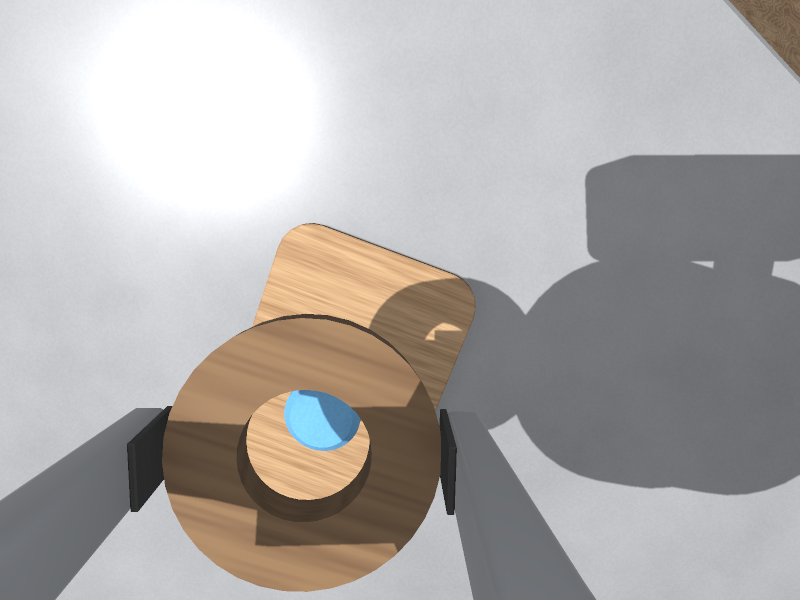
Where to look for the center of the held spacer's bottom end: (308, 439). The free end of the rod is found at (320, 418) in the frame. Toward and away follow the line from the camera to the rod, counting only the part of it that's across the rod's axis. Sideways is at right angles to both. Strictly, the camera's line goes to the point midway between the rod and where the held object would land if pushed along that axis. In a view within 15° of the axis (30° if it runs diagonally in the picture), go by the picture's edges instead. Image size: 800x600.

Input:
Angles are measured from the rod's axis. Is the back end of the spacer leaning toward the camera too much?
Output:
Yes
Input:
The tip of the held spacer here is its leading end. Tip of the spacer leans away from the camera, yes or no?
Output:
Yes
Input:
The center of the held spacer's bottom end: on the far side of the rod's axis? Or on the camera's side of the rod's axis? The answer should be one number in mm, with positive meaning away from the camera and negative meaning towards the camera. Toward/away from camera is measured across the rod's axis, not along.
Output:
-16.1
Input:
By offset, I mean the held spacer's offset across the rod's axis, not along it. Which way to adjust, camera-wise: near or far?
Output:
Far.
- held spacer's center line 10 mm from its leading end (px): (304, 455)
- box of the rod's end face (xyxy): [290, 389, 352, 447]
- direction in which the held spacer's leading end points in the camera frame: [-0.08, -0.05, 1.00]
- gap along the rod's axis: 43.6 mm
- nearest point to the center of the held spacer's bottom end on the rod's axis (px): (284, 510)
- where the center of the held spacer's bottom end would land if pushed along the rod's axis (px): (339, 364)
